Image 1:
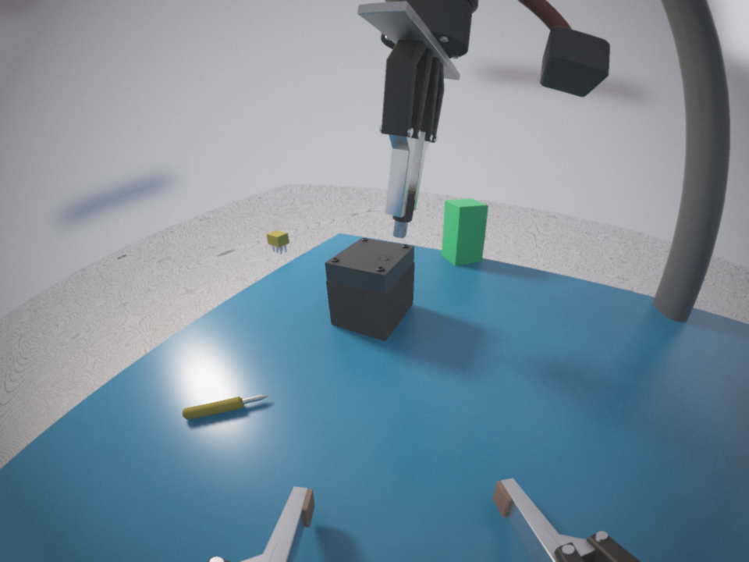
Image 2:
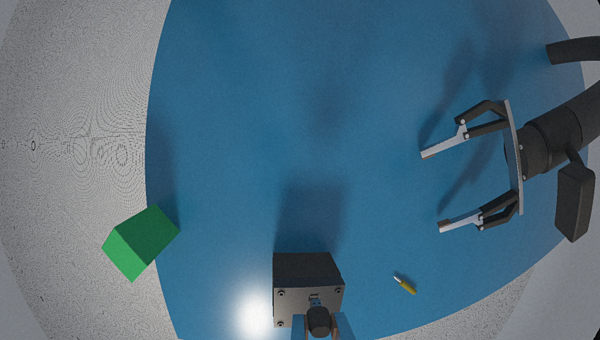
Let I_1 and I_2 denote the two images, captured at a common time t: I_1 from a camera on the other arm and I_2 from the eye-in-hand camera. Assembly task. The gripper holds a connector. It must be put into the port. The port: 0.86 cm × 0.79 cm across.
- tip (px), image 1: (399, 236)
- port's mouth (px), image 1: (385, 258)
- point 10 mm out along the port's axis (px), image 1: (384, 245)
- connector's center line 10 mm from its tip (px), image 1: (401, 222)
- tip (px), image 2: (315, 302)
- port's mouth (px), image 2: (314, 297)
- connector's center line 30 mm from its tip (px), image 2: (320, 331)
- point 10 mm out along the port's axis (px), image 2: (316, 305)
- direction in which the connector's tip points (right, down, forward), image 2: [-0.01, 0.00, 1.00]
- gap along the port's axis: 17.3 mm
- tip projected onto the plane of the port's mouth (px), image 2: (311, 288)
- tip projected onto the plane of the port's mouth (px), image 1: (399, 259)
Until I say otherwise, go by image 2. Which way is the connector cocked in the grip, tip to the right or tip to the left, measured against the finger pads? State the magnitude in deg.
0 degrees
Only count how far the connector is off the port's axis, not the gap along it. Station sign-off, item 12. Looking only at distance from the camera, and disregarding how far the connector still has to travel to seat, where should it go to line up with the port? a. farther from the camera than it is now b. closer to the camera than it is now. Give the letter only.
a
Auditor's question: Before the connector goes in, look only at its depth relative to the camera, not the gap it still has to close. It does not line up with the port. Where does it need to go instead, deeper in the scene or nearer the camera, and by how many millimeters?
Deeper in the scene, 10.5 mm
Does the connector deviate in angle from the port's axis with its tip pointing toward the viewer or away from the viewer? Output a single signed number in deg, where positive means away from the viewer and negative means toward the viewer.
8
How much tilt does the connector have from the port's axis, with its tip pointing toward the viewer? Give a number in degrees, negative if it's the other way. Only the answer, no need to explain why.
-8
